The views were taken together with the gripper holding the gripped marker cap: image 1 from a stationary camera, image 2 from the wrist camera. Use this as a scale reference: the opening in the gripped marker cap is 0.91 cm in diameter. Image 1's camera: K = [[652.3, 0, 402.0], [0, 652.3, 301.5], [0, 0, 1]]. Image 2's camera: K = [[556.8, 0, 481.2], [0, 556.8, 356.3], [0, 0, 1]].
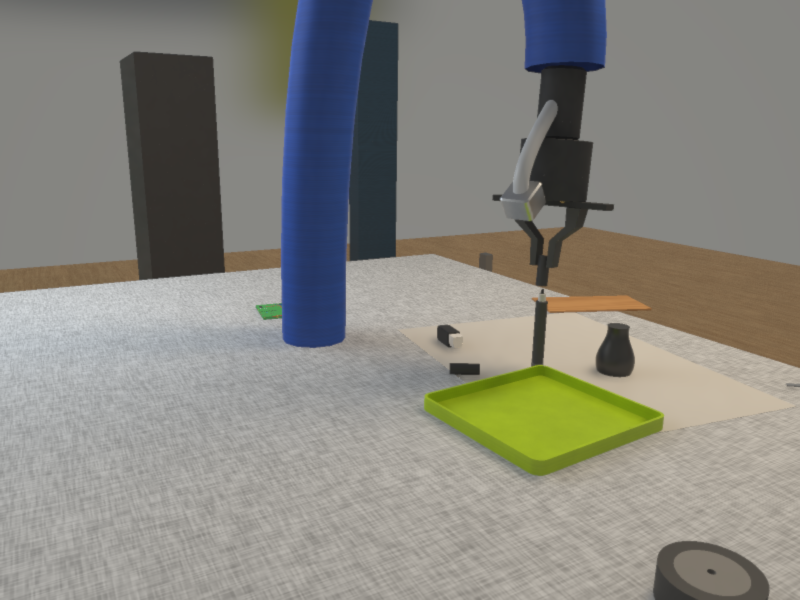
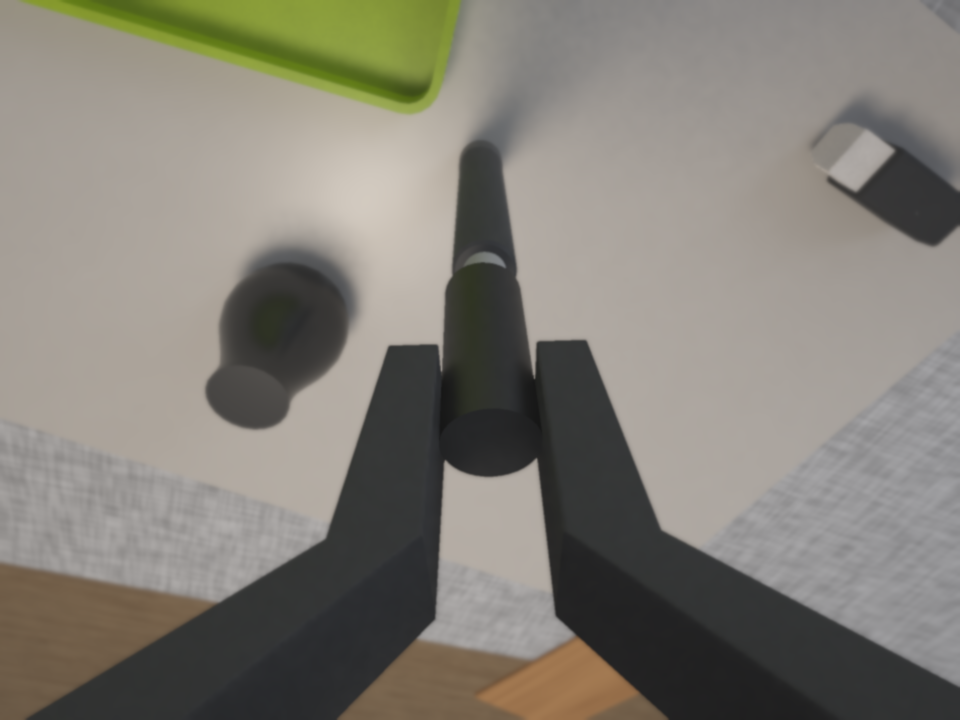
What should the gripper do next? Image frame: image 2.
Tilt the gripped marker cap's tail end 6° toward the viewer, pivoting on its leading end. Move the gripped marker cap 4.2 mm away from the viewer. Then guide it straight on.
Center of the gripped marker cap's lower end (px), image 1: (541, 285)
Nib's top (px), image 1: (542, 289)
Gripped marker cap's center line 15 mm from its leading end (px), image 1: (542, 270)
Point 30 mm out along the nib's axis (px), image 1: (544, 259)
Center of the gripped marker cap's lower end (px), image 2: (482, 294)
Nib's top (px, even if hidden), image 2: (485, 304)
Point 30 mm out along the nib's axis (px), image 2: (490, 429)
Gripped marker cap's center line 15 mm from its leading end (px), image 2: (486, 358)
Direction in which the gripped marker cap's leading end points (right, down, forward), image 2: [-0.03, -0.65, 0.76]
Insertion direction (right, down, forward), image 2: [-0.01, -0.56, 0.83]
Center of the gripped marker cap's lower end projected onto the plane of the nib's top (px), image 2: (482, 281)
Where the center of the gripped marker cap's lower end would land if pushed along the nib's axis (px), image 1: (541, 289)
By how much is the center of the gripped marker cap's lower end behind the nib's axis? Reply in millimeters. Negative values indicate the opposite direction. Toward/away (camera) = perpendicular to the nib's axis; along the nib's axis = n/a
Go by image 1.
-3.9
